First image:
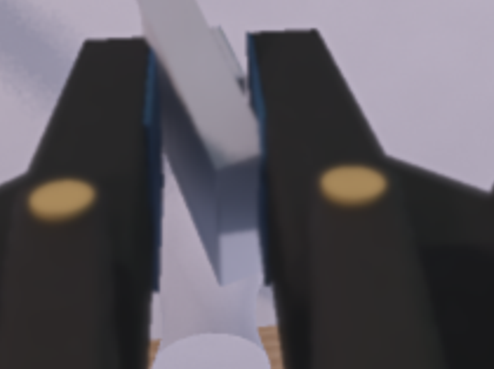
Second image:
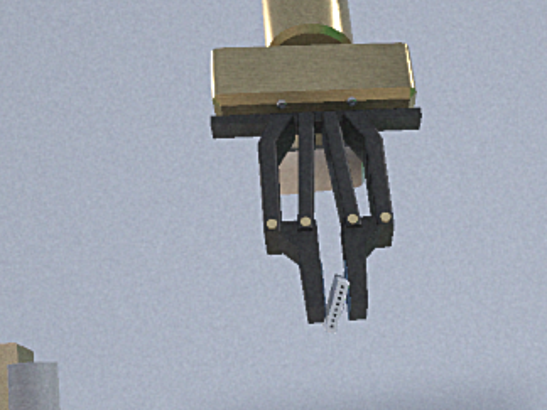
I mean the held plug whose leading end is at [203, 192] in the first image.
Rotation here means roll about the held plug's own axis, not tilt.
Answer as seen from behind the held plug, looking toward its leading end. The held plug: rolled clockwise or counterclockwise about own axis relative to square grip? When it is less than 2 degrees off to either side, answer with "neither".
counterclockwise
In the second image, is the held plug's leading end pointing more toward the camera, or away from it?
toward
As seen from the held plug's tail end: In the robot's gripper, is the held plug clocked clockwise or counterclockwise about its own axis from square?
counterclockwise
